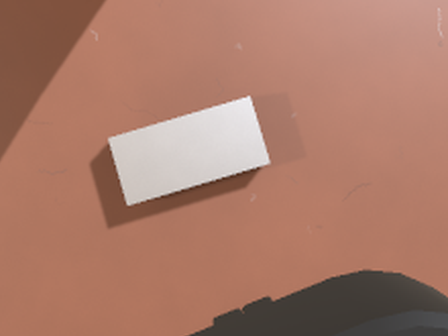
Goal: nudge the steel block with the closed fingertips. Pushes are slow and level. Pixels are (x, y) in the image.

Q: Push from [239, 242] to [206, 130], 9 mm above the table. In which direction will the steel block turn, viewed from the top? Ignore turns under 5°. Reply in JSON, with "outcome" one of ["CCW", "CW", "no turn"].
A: {"outcome": "CCW"}
